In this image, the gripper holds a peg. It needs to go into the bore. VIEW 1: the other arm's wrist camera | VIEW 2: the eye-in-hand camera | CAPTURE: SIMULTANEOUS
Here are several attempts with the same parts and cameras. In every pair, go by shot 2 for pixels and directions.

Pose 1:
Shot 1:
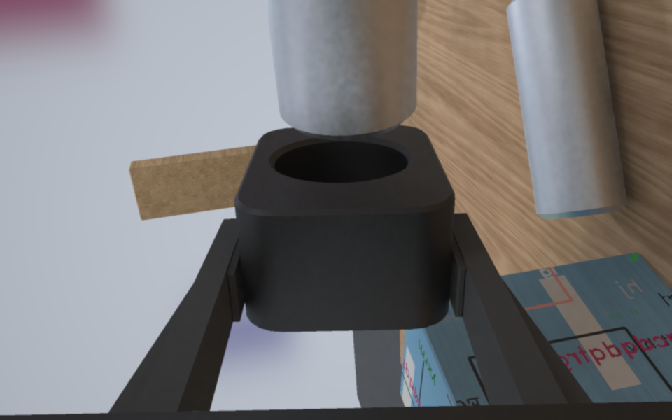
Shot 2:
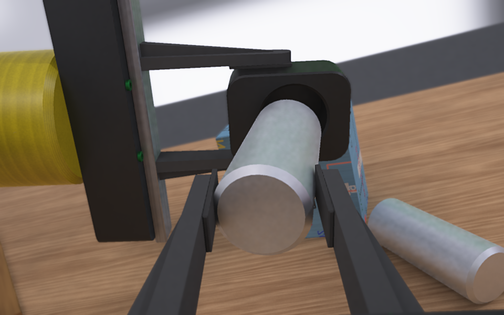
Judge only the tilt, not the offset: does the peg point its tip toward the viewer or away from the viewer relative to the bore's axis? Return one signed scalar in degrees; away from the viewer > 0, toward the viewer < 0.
+4
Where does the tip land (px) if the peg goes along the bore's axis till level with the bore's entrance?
(286, 123)
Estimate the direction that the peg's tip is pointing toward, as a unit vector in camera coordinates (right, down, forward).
[0.17, -0.37, 0.92]

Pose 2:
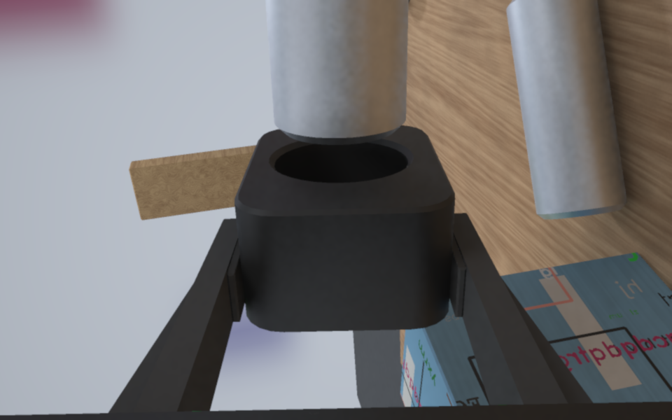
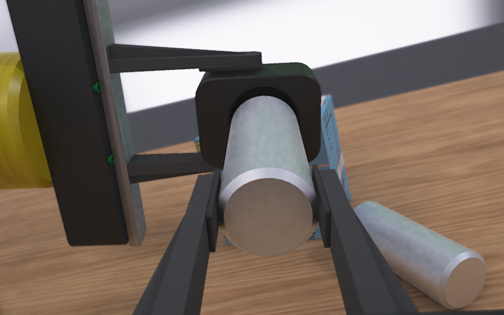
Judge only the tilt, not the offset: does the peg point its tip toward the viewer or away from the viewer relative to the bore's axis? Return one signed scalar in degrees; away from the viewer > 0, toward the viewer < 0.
0
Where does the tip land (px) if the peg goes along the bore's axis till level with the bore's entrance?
(264, 122)
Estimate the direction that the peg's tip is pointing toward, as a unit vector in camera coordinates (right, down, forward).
[0.01, -0.40, 0.92]

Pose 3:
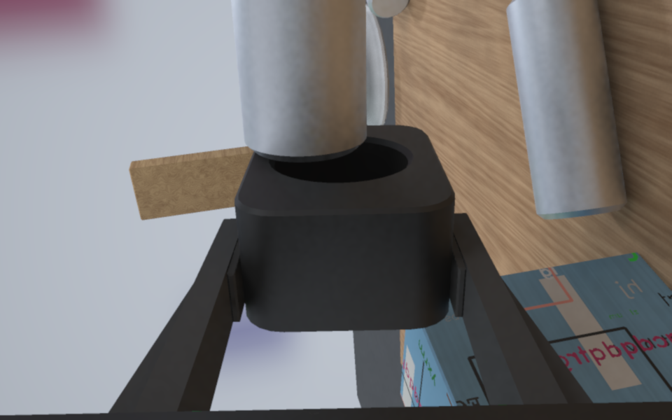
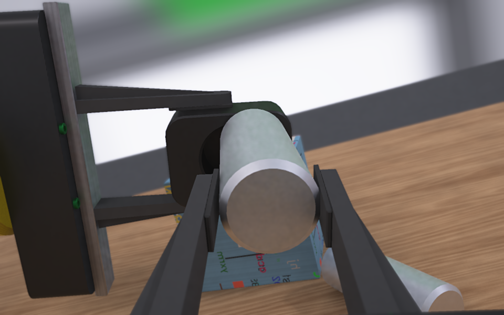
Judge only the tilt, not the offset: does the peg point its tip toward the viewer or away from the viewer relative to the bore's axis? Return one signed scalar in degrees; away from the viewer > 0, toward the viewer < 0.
0
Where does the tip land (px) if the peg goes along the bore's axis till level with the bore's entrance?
(253, 140)
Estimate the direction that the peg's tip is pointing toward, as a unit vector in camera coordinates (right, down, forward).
[-0.07, -0.30, 0.95]

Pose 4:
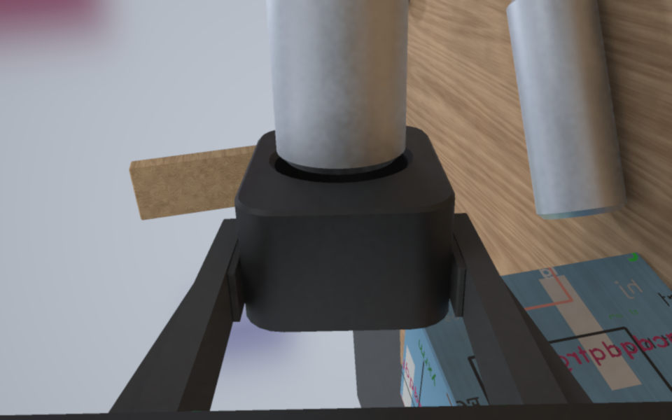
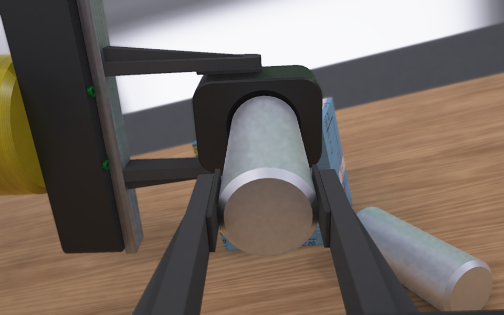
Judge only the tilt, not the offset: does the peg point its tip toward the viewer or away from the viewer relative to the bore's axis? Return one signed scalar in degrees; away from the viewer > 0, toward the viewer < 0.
0
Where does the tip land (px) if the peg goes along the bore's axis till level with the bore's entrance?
(264, 126)
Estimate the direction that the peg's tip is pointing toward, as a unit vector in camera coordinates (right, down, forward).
[0.01, -0.40, 0.92]

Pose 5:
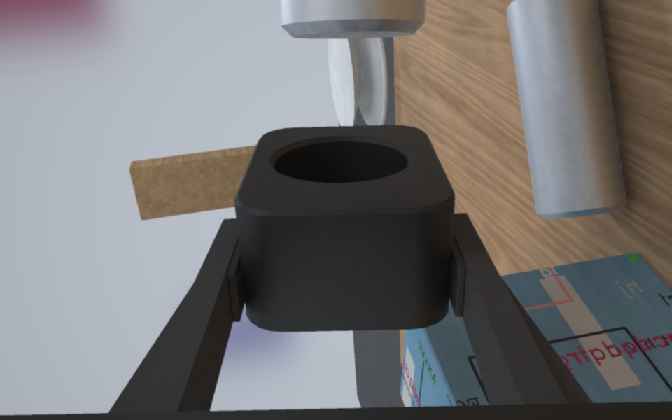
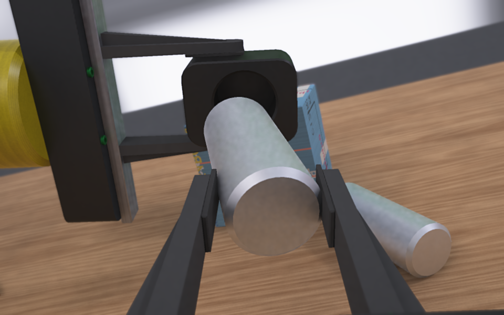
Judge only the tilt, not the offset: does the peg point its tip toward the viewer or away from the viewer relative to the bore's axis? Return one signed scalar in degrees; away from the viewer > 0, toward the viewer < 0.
+2
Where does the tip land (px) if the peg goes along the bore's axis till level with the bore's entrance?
(239, 110)
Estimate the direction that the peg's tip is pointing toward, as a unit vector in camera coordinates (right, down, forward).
[-0.18, -0.39, 0.90]
